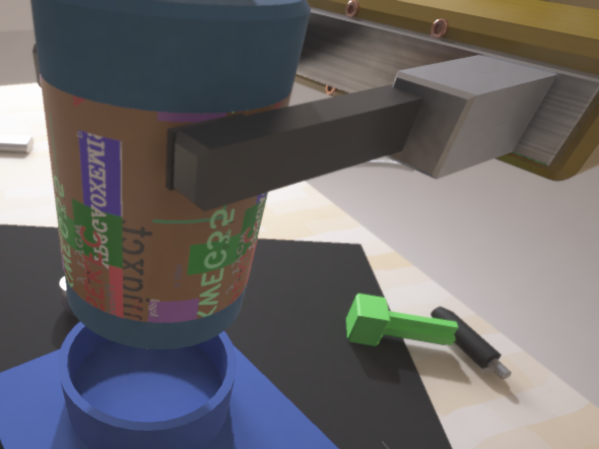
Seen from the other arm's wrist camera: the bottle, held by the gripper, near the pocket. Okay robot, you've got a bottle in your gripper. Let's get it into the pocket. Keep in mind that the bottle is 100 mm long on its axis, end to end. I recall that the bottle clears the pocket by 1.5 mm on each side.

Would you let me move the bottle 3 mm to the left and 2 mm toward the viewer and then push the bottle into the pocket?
Not yet. Tilt the bottle's top 2° to the left, pivoting on its bottom. Then make that move, and push it straight in.
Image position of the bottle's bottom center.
(155, 292)
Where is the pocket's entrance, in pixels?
(147, 355)
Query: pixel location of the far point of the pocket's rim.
(148, 303)
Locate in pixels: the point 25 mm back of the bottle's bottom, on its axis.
(158, 232)
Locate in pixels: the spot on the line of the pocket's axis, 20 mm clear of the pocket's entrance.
(147, 320)
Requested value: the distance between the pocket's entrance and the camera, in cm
18.5 cm
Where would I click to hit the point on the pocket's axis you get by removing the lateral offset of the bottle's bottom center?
(147, 296)
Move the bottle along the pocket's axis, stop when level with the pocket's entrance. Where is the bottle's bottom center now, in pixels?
(154, 351)
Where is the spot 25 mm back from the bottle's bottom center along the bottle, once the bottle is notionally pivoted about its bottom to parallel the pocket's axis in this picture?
(155, 233)
